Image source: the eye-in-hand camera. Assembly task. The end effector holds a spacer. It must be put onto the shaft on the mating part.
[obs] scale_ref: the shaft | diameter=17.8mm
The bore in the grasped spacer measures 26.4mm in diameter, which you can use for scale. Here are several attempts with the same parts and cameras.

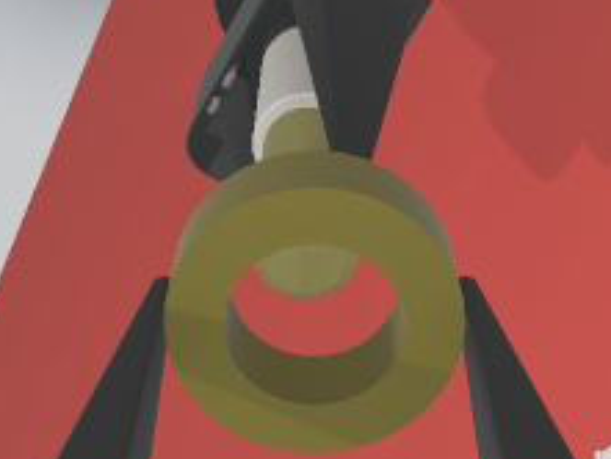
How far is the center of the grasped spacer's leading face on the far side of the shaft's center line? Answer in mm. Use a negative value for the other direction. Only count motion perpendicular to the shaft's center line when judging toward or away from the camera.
-3

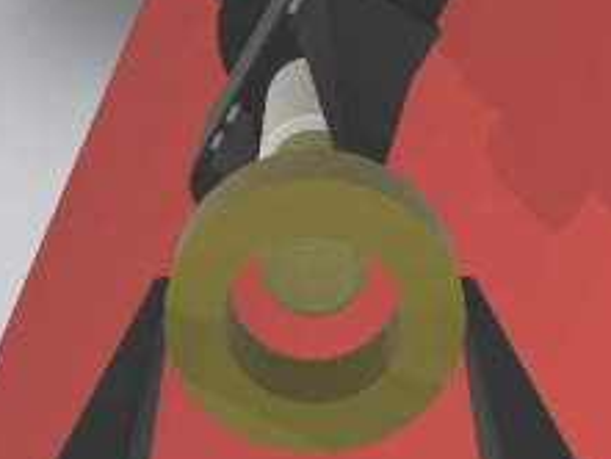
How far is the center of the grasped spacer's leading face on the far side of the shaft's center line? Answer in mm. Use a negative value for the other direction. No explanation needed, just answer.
0

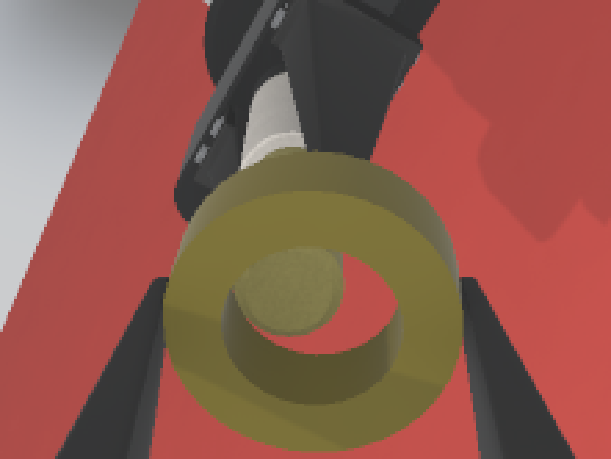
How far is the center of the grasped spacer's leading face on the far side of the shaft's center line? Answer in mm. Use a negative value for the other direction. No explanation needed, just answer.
-4

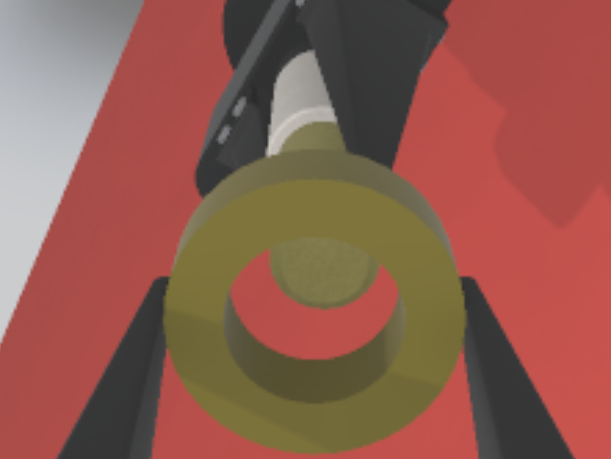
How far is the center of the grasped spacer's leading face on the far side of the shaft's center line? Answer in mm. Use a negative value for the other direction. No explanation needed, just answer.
2

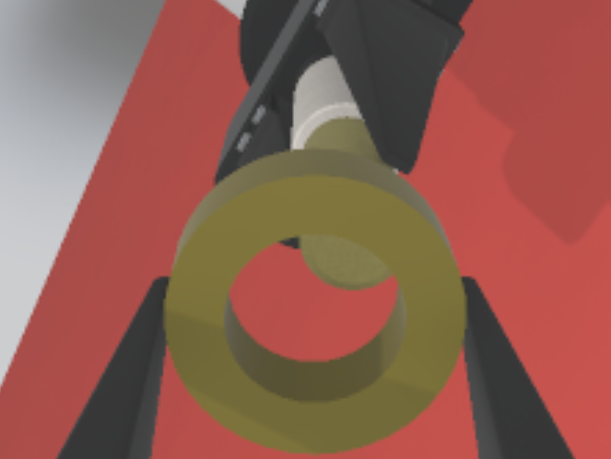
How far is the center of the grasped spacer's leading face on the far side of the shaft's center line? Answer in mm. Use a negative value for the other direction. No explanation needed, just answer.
3

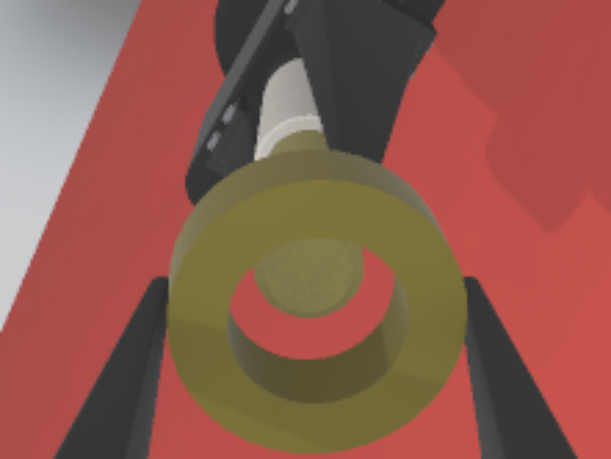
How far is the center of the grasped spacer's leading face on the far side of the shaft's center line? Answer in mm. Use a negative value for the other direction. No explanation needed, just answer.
0
